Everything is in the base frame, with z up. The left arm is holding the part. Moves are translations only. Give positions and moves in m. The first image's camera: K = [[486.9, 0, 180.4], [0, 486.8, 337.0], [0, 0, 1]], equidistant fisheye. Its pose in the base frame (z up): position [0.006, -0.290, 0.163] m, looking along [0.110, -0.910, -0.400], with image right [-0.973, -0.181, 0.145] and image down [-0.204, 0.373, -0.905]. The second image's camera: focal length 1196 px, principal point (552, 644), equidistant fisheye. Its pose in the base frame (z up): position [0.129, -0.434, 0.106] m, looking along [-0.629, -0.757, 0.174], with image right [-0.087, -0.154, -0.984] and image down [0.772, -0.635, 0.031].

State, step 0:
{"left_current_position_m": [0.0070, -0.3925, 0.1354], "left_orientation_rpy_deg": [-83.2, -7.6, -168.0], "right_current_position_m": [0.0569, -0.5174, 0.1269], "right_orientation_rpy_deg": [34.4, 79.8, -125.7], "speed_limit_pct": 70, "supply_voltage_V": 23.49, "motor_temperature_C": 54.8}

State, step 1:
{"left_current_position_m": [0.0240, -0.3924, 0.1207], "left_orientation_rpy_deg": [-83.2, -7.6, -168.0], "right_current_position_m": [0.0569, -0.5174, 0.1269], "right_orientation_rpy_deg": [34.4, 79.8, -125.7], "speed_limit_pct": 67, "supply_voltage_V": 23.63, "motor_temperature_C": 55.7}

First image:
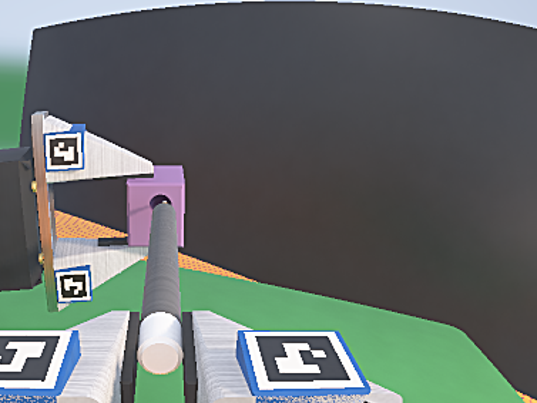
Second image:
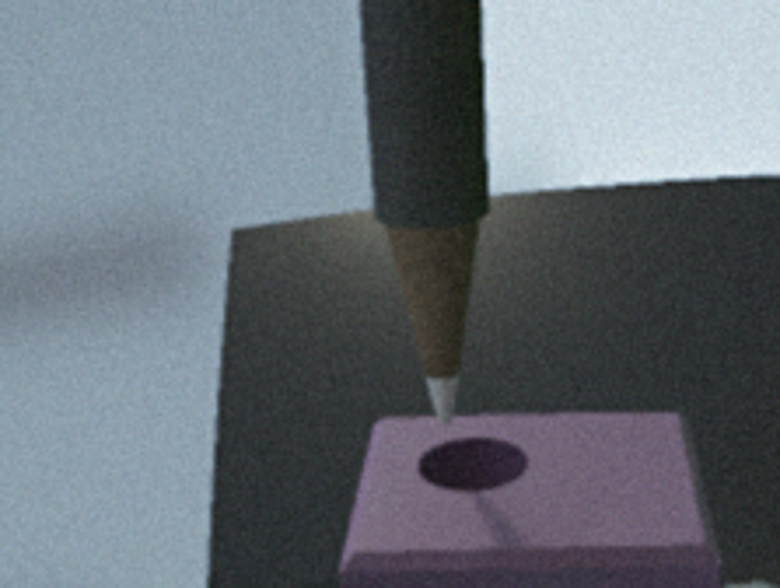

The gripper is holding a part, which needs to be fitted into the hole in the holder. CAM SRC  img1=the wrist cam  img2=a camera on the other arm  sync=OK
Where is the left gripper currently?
[0.0240, -0.3924, 0.1207]

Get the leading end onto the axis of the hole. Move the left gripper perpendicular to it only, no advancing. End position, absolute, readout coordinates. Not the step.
[0.0255, -0.3924, 0.1181]
